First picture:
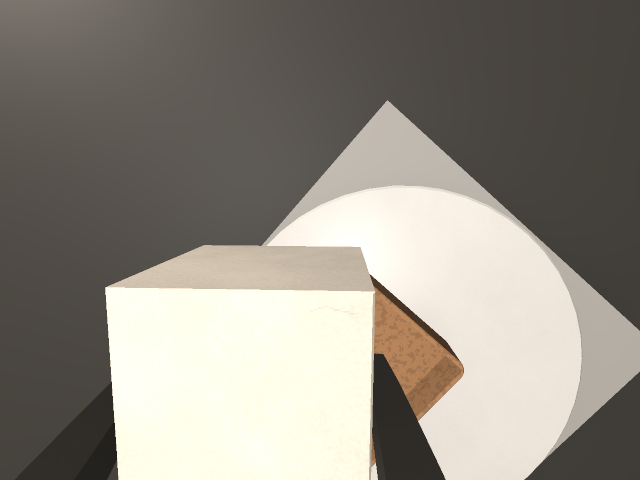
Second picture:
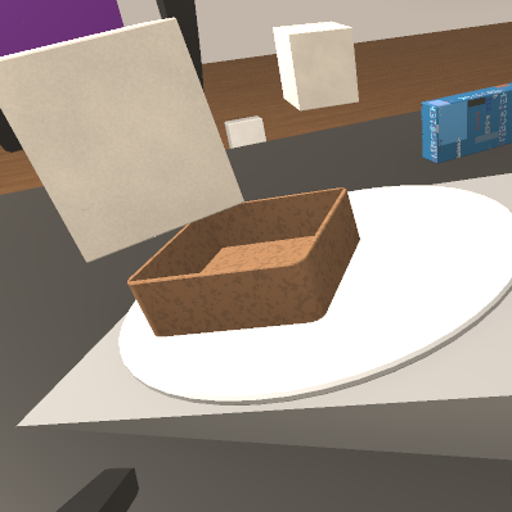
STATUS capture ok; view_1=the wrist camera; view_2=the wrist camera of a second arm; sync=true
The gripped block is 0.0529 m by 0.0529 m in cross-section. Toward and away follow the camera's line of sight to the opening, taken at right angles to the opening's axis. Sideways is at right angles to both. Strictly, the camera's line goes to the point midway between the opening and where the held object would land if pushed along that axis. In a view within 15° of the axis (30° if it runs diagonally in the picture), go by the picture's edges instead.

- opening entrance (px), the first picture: (349, 375)
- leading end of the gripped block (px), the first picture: (282, 321)
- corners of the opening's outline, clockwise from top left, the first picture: (343, 266), (462, 370), (355, 477), (239, 380)
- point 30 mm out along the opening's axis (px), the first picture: (352, 421)
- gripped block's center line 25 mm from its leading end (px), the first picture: (270, 350)
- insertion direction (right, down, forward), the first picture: [0.04, -0.13, 0.99]
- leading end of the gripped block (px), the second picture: (154, 213)
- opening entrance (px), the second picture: (245, 230)
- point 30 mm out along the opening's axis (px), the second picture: (214, 148)
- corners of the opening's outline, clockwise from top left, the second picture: (128, 281), (206, 208), (343, 188), (299, 260)
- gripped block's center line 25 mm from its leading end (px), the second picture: (123, 146)
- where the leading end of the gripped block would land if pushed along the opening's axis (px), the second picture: (165, 239)
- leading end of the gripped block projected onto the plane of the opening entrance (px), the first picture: (286, 312)

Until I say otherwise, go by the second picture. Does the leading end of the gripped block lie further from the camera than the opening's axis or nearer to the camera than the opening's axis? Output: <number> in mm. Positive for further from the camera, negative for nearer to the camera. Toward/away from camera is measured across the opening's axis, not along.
20.6

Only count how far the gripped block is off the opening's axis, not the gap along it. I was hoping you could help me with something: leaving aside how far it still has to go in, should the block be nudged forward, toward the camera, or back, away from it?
forward

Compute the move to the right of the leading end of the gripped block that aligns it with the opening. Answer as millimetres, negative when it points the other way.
27.0

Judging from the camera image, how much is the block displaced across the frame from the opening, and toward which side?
27.0 mm toward the left

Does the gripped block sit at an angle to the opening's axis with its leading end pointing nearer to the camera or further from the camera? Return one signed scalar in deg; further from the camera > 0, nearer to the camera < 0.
0

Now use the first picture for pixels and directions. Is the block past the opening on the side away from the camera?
No

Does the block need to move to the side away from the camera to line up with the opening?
Yes
